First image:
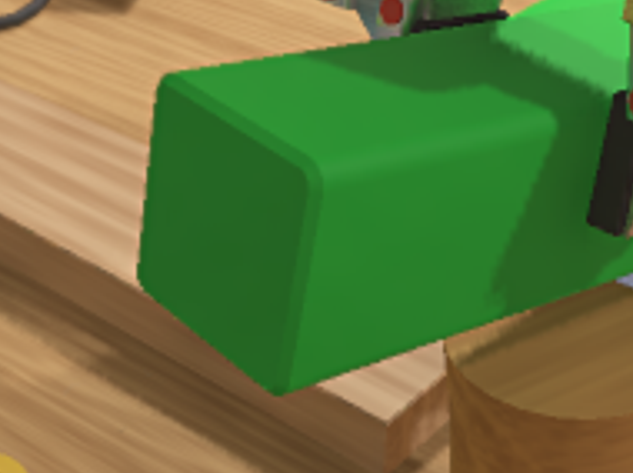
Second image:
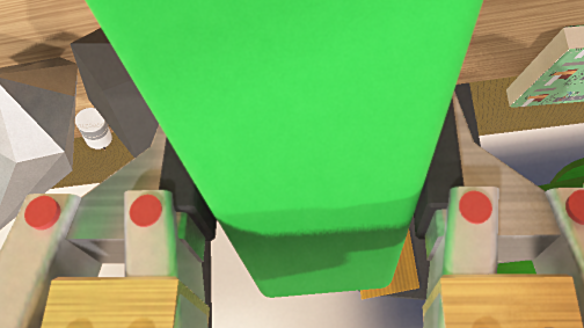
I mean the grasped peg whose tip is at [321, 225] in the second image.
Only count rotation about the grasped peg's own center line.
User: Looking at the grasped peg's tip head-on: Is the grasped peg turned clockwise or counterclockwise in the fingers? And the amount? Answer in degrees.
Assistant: 4° clockwise
